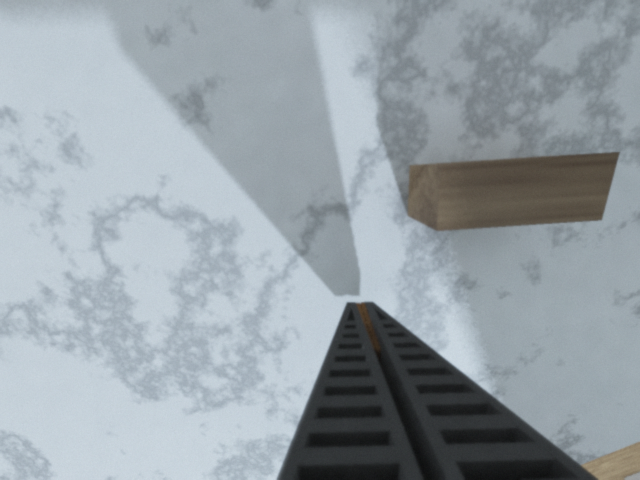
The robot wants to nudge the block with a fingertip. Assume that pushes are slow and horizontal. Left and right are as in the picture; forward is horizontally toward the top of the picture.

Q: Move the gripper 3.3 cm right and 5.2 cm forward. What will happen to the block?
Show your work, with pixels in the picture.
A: The push goes from [359, 312] to [445, 202].
In the picture, it goes mostly up.
The center of mass is at [494, 189]. Projected to the push's height, it's at [484, 188].
The push's line passes left of the center of mass.
Pushing up, left of the center of mass, turns it clockwise.
Answer: It slides, and turns clockwise by about 20° (seen from above).

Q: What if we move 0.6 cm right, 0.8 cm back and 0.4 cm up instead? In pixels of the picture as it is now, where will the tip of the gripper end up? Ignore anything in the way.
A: [372, 333]
